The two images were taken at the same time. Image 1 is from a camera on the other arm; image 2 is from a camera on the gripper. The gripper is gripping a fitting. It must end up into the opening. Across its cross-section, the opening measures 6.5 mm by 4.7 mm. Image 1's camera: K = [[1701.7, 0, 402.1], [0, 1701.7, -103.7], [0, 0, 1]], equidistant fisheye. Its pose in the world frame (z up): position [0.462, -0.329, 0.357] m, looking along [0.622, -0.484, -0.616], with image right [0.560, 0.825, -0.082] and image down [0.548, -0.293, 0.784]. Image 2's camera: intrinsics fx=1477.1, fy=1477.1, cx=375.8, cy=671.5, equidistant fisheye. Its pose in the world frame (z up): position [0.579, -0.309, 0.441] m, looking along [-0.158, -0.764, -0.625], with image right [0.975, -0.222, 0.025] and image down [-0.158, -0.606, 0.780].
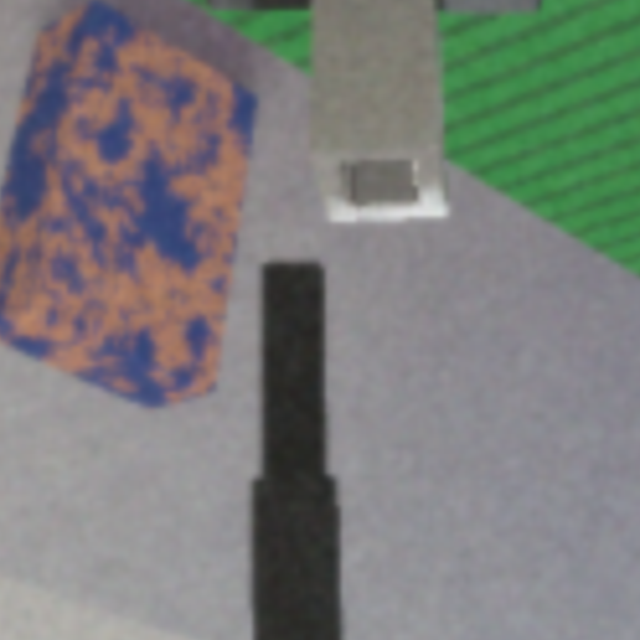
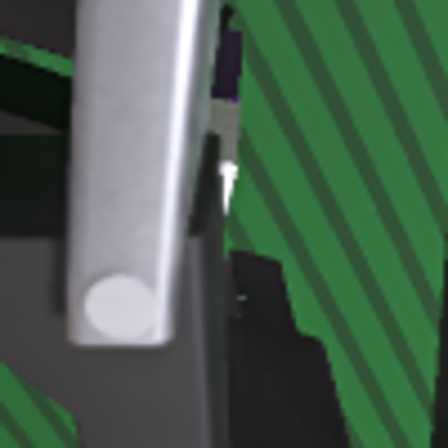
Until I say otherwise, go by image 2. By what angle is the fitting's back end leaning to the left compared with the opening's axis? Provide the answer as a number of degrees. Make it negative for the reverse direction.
-6
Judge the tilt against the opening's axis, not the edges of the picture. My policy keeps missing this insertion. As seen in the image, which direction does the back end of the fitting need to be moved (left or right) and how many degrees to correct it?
Left, 6 degrees
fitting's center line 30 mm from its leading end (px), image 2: [281, 429]
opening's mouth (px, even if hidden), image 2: [184, 189]
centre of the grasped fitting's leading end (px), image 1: [292, 275]
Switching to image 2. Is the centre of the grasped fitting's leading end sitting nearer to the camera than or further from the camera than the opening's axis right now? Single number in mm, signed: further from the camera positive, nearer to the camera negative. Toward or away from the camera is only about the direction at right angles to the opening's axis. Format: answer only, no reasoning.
8.7
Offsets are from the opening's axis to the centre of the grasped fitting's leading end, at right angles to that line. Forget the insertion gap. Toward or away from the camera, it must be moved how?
Toward the camera
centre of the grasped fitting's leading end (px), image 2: [248, 269]
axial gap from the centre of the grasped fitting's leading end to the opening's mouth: 2.1 mm
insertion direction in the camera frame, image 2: [-0.06, -0.72, 0.69]
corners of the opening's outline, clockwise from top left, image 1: [340, 164], [412, 160], [419, 205], [351, 209]
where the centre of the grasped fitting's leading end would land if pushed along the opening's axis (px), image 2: [249, 259]
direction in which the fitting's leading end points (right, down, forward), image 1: [-0.04, -0.85, 0.53]
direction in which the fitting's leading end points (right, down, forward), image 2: [-0.17, -0.72, 0.67]
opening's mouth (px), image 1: [380, 185]
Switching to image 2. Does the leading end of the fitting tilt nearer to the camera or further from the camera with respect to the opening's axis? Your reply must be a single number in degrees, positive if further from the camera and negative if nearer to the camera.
-1
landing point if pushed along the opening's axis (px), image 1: [293, 249]
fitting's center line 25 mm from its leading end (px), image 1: [298, 620]
